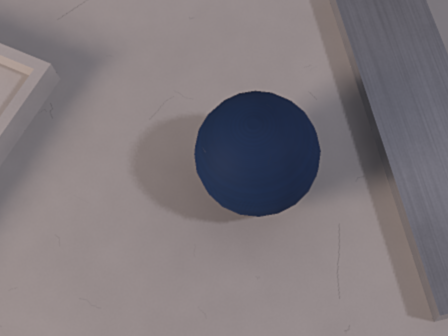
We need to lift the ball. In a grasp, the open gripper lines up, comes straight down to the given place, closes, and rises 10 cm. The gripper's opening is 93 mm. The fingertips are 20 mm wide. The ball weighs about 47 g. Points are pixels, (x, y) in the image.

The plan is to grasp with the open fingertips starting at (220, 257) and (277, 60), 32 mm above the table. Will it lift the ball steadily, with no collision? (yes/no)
yes
